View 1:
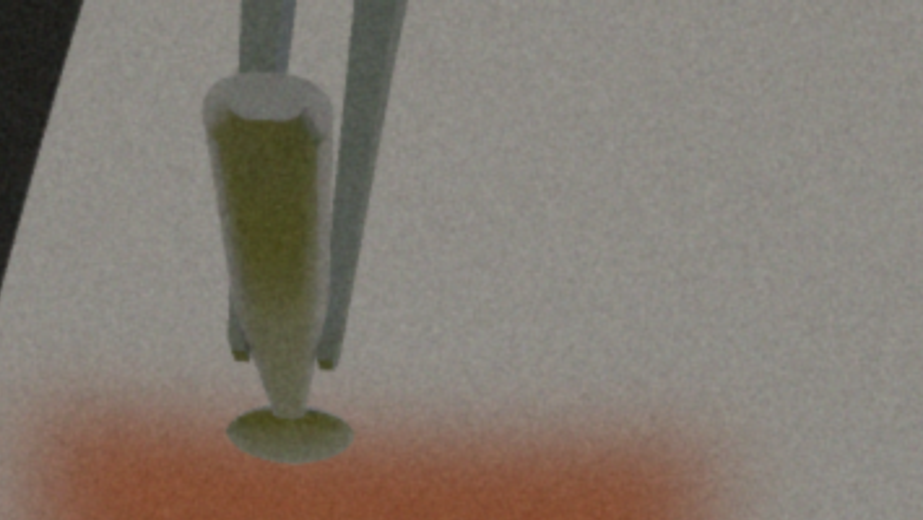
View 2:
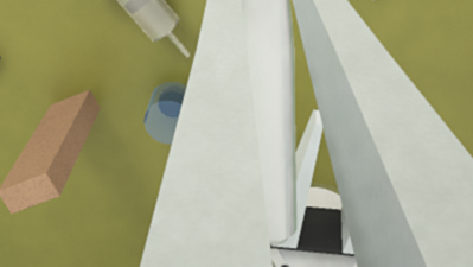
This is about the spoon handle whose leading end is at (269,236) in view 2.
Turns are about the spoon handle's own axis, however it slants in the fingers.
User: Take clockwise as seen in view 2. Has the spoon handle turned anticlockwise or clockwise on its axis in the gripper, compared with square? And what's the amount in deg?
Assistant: clockwise, 6 deg

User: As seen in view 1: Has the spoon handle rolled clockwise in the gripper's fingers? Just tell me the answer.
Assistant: no

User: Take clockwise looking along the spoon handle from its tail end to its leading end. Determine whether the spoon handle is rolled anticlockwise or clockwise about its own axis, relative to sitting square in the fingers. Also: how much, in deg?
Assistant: clockwise, 6 deg
